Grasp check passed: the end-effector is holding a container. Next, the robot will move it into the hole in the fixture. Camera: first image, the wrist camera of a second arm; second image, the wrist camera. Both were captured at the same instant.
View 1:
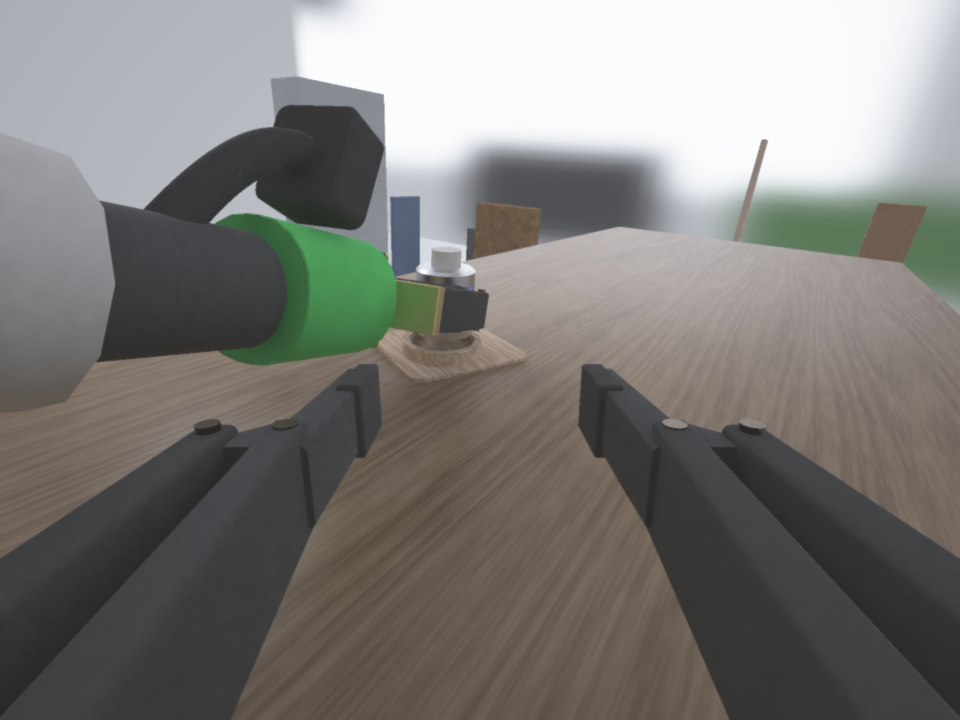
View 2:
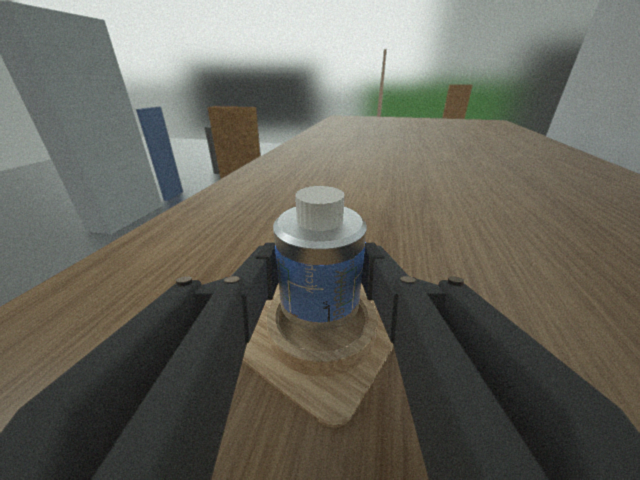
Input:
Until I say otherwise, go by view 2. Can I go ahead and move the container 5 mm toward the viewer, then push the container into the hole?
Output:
Yes. It's already straight, so go ahead.
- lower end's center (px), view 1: (444, 332)
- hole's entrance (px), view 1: (442, 338)
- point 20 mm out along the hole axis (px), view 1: (442, 311)
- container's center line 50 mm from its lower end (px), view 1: (446, 265)
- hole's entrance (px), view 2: (321, 312)
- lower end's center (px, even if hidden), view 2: (320, 302)
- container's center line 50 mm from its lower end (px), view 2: (320, 217)
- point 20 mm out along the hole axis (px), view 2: (322, 282)
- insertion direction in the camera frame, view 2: [0.00, 0.86, 0.51]
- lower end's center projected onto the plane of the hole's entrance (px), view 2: (320, 305)
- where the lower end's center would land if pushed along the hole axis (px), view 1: (444, 335)
